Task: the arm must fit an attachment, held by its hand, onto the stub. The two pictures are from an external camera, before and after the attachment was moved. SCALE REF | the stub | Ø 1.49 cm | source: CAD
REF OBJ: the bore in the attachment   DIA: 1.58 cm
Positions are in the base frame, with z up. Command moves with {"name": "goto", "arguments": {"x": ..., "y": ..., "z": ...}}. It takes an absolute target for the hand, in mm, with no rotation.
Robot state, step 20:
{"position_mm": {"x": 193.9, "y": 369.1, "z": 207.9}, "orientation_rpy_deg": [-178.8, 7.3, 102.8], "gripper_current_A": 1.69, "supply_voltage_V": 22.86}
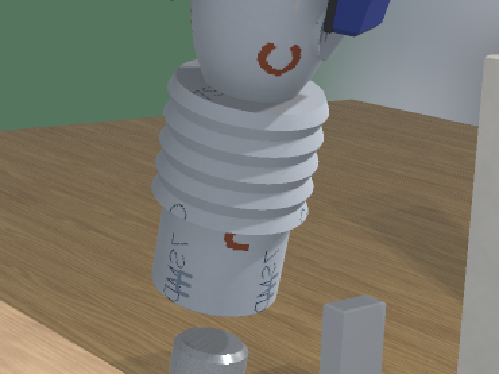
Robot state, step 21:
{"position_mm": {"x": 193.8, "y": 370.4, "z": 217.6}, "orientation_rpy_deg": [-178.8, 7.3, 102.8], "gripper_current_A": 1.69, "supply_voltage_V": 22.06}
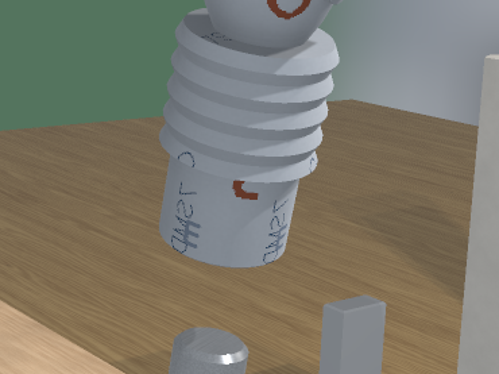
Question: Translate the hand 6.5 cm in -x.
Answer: {"name": "goto", "arguments": {"x": 128.8, "y": 370.4, "z": 217.6}}
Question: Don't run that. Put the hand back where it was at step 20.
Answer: {"name": "goto", "arguments": {"x": 193.9, "y": 369.1, "z": 207.9}}
